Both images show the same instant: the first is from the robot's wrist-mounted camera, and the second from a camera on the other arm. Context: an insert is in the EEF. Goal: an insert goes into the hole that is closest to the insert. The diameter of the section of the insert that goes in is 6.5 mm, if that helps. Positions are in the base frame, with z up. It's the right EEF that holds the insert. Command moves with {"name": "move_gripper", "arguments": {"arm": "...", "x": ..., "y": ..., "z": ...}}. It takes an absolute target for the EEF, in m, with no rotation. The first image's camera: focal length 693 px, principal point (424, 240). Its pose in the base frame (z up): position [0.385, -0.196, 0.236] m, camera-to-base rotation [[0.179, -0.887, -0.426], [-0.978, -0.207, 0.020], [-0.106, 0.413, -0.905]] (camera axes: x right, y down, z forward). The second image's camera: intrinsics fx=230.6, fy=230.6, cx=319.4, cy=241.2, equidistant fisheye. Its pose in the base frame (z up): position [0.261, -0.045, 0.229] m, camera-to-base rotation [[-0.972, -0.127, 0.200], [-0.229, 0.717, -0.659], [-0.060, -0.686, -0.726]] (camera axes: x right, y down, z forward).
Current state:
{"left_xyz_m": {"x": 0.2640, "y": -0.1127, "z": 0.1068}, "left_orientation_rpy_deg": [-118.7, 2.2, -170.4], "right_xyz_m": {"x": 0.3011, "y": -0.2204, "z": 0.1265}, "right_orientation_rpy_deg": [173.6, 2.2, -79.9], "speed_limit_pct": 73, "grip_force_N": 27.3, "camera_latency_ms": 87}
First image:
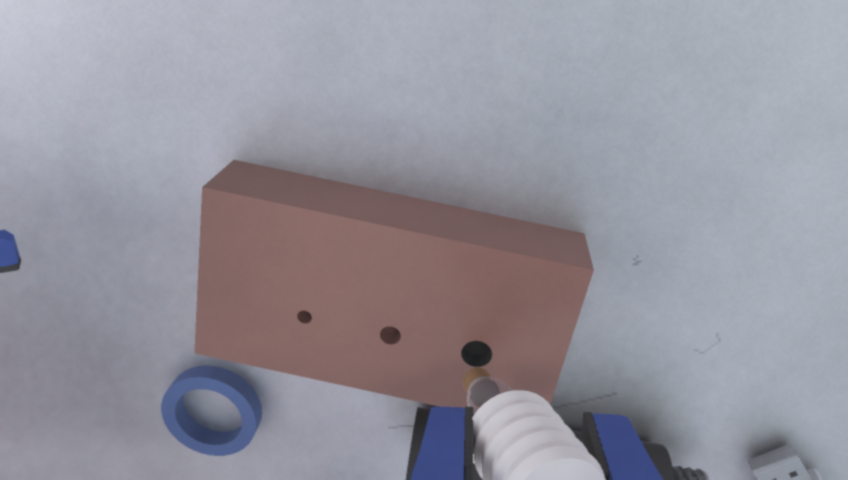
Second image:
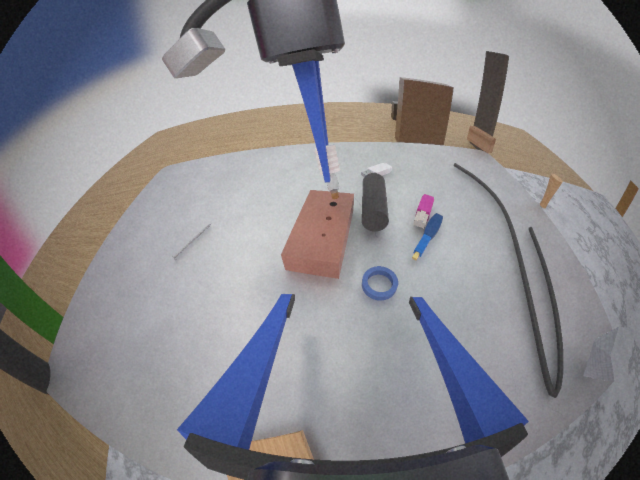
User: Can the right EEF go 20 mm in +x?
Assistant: {"name": "move_gripper", "arguments": {"arm": "right", "x": 0.3211, "y": -0.2204, "z": 0.1265}}
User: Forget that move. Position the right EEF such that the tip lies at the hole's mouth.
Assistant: {"name": "move_gripper", "arguments": {"arm": "right", "x": 0.3032, "y": -0.2201, "z": 0.1200}}
